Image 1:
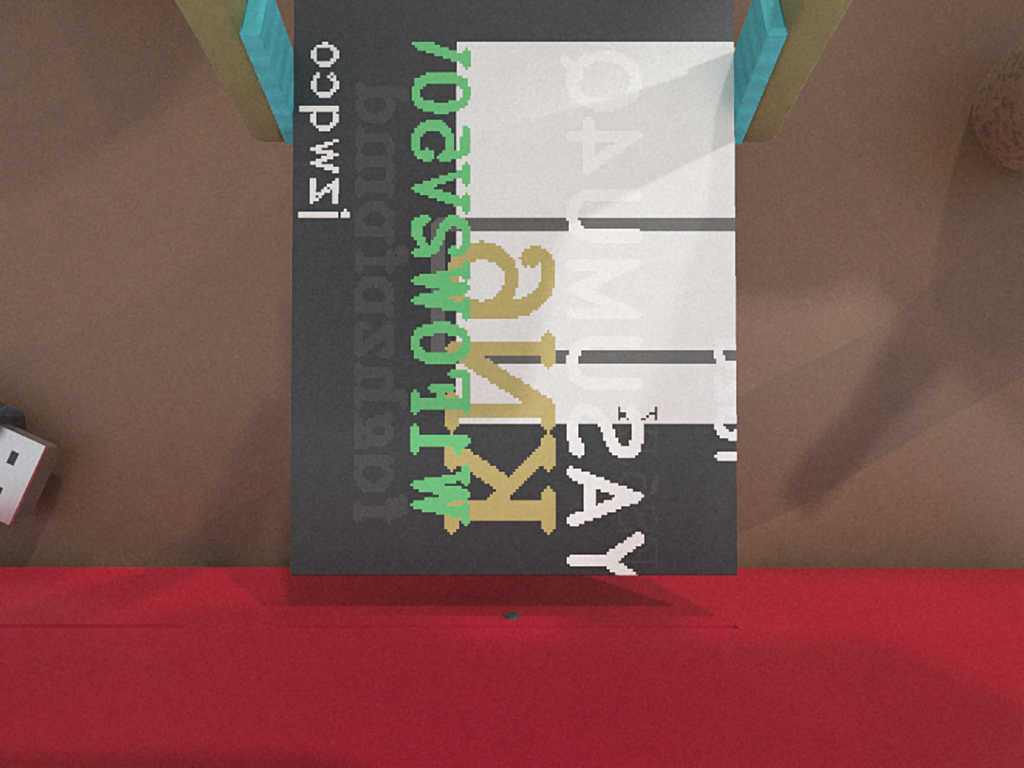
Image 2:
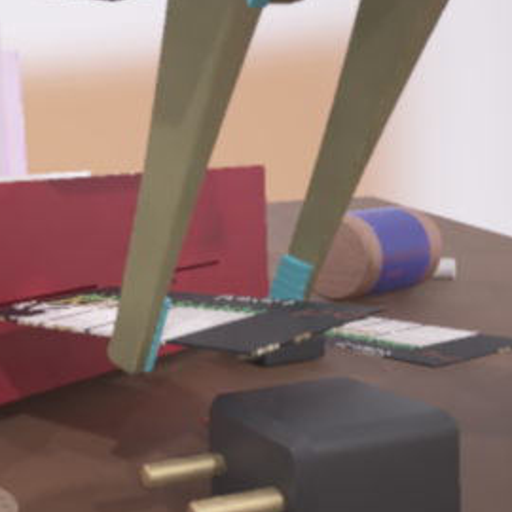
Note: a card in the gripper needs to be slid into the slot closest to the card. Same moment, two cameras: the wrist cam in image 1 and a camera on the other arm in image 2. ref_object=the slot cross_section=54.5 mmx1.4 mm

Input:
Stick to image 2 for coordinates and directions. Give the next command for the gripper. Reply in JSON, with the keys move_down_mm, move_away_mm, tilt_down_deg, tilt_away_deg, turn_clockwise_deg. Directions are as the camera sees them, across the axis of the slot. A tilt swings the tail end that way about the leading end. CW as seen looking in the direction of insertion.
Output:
{"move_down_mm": -0.1, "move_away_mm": 0.2, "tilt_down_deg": 0, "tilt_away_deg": 0, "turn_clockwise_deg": 0}
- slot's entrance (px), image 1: (512, 626)
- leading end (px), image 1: (513, 575)
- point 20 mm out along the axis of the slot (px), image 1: (512, 460)
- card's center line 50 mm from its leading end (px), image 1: (513, 165)
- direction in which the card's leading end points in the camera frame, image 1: [0.00, 1.00, -0.02]
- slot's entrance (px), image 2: (34, 298)
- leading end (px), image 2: (48, 300)
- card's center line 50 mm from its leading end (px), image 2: (186, 314)
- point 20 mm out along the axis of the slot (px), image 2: (81, 303)
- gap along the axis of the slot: 6.2 mm
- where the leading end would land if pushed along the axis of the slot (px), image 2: (34, 298)
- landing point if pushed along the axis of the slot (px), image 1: (513, 626)

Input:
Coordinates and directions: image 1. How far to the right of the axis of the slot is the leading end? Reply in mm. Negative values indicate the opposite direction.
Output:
0.2
